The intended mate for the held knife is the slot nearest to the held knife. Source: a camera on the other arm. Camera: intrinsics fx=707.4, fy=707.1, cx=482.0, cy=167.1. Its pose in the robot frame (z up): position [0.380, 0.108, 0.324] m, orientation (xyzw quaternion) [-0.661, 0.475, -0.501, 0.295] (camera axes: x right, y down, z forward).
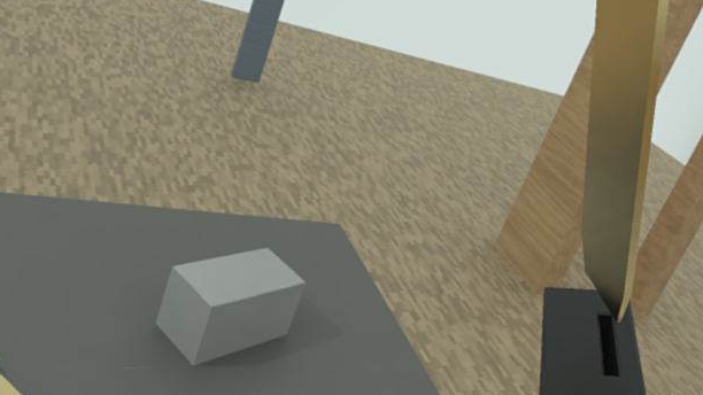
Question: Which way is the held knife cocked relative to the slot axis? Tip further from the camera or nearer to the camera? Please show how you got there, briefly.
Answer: If it were straight, the held knife would be seen about 59° from end-on
It's seen about 46° from end-on
Its back end leans 59 - 46 = 13° nearer to the camera, so its tip points further from the camera
Final answer: further

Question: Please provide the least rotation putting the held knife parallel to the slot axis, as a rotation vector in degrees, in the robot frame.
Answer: [1, 12, -5]

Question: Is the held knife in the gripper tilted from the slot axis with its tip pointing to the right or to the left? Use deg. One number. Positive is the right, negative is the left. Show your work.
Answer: Tip at [601, 295]
50 mm back along its center line: [627, 22]
If it were straight, that would be at [624, 0]
The difference has a component of 4.7 px to the right
At about 7.28 px/mm, that's 4.7 / 7.28 = 0.6 mm
Its back end leans asin(0.6 / 50) = 1° that way, so its tip points to the left
Final answer: -1

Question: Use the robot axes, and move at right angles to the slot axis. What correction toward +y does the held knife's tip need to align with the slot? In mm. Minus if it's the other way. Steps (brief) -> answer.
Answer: Move to the right ≈ 1.8 mm, along [-0.16, -0.92, 0.37]
Move further from the camera ≈ -1.1 mm, along [0.99, -0.13, 0.09]
y: 1.8 × -0.92 + -1.1 × -0.13 = -1.5 mm
Final answer: -1.5

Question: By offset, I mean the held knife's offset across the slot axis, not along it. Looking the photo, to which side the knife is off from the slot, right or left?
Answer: Left

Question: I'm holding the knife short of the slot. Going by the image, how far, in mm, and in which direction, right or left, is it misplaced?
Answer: 1.8 mm, left

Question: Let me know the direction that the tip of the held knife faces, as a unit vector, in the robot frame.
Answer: [0.26, -0.38, -0.89]

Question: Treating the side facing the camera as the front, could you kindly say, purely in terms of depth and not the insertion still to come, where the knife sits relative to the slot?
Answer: Behind it

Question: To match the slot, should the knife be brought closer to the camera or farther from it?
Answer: Closer

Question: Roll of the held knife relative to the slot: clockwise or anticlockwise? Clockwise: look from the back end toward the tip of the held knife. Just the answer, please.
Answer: anticlockwise

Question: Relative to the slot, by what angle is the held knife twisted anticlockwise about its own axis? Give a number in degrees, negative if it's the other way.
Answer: 22

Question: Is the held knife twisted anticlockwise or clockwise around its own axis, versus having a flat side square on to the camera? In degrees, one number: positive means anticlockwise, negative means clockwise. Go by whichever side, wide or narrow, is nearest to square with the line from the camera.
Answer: 28
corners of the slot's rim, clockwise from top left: [598, 312], [611, 313], [619, 374], [604, 373]
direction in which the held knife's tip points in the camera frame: [0.03, 0.83, 0.56]
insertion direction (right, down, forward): [-0.01, 0.93, 0.37]
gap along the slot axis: 8.5 mm
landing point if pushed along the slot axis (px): [598, 336]
